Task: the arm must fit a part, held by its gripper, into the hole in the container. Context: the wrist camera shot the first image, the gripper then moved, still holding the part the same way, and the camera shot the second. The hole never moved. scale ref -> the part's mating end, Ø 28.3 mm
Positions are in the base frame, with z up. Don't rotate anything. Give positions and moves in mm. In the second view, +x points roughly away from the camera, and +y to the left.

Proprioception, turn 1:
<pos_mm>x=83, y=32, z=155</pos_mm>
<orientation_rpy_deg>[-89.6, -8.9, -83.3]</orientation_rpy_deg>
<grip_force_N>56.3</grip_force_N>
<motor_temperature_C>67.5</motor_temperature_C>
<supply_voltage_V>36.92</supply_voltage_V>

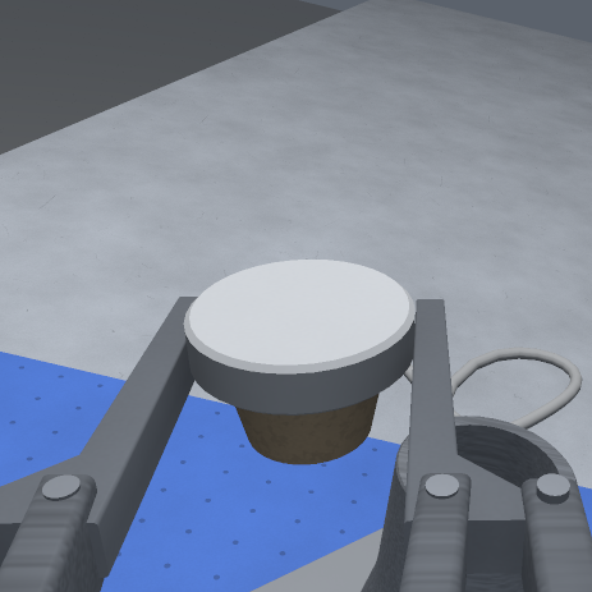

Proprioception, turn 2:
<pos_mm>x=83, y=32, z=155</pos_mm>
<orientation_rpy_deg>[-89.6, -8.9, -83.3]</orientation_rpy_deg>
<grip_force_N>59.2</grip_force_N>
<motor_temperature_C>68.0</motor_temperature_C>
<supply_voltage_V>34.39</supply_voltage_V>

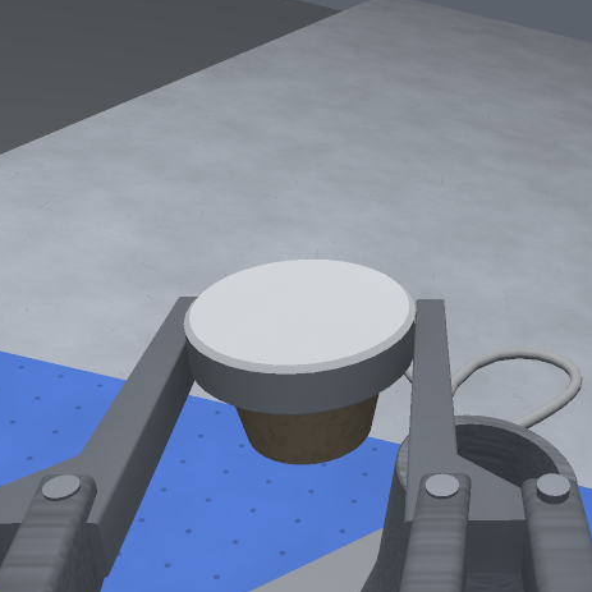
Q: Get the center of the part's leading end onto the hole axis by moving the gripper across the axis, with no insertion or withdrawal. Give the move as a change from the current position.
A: x=2, y=-35, z=0
